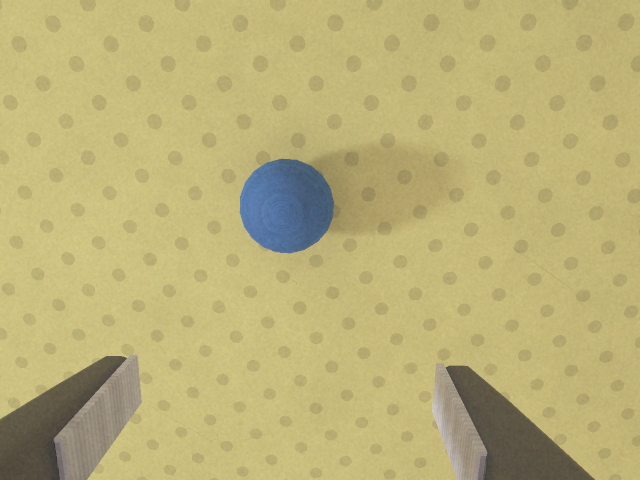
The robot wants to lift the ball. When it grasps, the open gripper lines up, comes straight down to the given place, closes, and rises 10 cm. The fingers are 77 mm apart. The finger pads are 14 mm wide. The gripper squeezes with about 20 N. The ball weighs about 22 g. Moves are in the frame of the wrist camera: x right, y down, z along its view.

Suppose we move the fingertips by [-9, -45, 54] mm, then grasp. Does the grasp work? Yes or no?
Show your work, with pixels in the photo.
Open fingertips: [176, 217] and [373, 221]
Their height above the table: 45 mm
Way in: clear.
Between the pads: nothing. They close 3 mm short of it.
Answer: No

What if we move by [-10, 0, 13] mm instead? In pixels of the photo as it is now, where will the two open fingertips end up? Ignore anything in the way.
[125, 363] and [387, 371]

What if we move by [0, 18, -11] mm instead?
[120, 468] and [446, 479]

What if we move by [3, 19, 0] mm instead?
[152, 451] and [445, 461]

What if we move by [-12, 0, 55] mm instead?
[169, 333] and [366, 338]

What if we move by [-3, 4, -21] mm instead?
[85, 427] and [446, 438]

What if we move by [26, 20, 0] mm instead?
[241, 452] and [534, 462]
